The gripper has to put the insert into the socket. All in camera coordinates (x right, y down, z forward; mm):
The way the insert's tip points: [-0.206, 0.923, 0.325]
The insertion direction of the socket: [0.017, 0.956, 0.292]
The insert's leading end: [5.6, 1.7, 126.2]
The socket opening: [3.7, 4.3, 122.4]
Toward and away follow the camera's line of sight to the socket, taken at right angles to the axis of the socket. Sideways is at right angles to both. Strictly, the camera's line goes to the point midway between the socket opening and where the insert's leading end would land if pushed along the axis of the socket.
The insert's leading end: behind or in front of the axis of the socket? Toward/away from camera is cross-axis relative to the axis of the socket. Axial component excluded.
Behind
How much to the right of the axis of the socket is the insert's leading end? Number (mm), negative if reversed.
1.8
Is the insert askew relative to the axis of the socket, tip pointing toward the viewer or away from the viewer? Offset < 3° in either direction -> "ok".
ok
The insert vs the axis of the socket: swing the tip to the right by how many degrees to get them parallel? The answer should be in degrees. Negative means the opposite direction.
13
